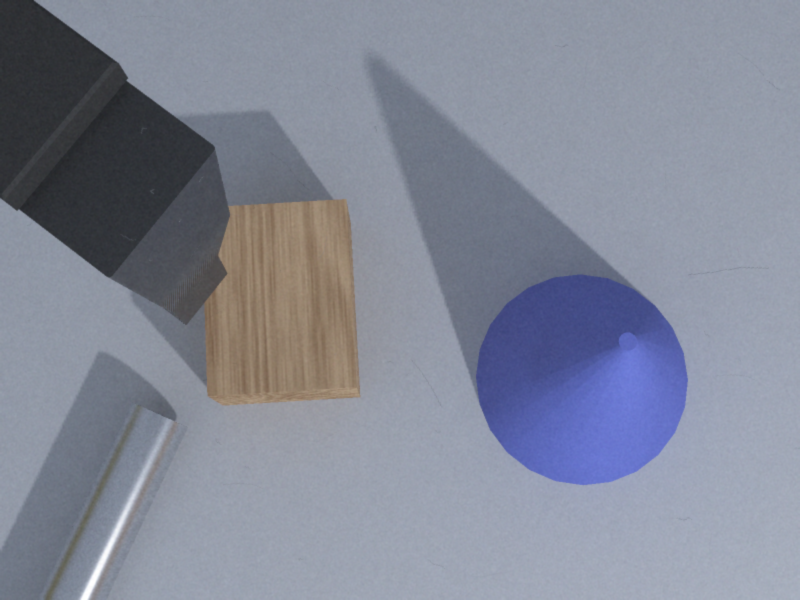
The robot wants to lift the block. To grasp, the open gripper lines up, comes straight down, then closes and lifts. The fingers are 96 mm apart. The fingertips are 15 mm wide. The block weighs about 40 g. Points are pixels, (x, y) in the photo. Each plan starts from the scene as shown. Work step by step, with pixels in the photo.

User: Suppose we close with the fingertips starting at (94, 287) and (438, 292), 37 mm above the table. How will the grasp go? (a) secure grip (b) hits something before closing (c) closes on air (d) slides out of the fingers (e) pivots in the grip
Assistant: Way in: clear.
Between the pads: nothing. They close 8 mm short of it.
Answer: c

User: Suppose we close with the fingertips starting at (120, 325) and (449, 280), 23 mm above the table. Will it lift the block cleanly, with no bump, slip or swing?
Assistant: Way in: clear.
The fingers overlap it by 6 mm from their tips.
Width at the pads: 42 mm
Once gripped, the pads press on it head-on.
Weight: about 40 g
Center of mass: (282, 305), 1 mm horizontally from the middle of where it's gripped
The pads can hold that.
Answer: Yes.

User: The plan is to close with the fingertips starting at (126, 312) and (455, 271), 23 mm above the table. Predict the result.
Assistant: Way in: clear.
The fingers overlap it by 6 mm from their tips.
Width at the pads: 42 mm
Once gripped, the pads press on it head-on.
Weight: about 40 g
Center of mass: (282, 305), 2 mm horizontally from the middle of where it's gripped
The pads can hold that.
Answer: It's held firmly, and lifts cleanly.

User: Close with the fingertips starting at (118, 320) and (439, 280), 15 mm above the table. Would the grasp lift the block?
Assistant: Way in: clear.
The fingers overlap it by 14 mm from their tips.
Width at the pads: 42 mm
Once gripped, the pads press on it head-on.
Weight: about 40 g
Center of mass: (282, 305), 2 mm horizontally from the middle of where it's gripped
The pads can hold that.
Answer: Yes.

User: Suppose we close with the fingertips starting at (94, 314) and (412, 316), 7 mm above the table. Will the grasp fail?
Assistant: Way in: clear.
The fingers overlap it by 22 mm from their tips.
Width at the pads: 41 mm
Once gripped, the pads press on it head-on.
Weight: about 40 g
Center of mass: (282, 305), 2 mm horizontally from the middle of where it's gripped
The pads can hold that.
Answer: No.

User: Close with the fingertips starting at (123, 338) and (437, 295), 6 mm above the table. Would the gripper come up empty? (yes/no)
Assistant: Way in: clear.
The fingers overlap it by 23 mm from their tips.
Width at the pads: 42 mm
Once gripped, the pads press on it head-on.
Weight: about 40 g
Center of mass: (282, 305), 2 mm horizontally from the middle of where it's gripped
The pads can hold that.
Answer: no

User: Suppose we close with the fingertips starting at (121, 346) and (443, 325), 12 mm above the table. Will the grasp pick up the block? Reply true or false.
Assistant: Way in: clear.
The fingers overlap it by 17 mm from their tips.
Width at the pads: 41 mm
Once gripped, the pads press on it head-on.
Weight: about 40 g
Center of mass: (282, 305), 9 mm horizontally from the middle of where it's gripped
The pads can hold that.
Answer: true
